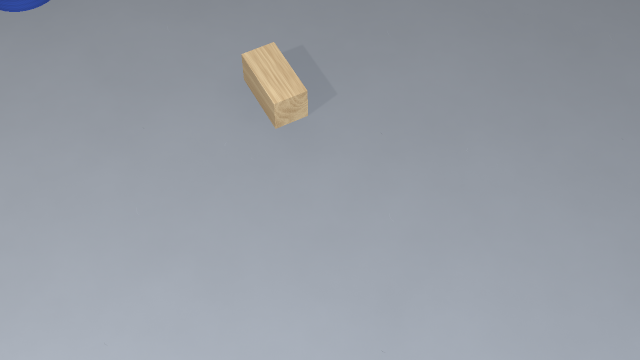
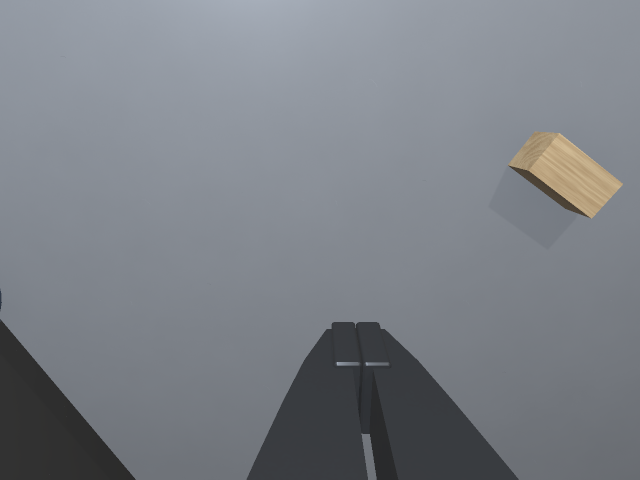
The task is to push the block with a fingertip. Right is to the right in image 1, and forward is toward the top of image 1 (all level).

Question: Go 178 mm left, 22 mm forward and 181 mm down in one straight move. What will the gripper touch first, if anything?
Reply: The block
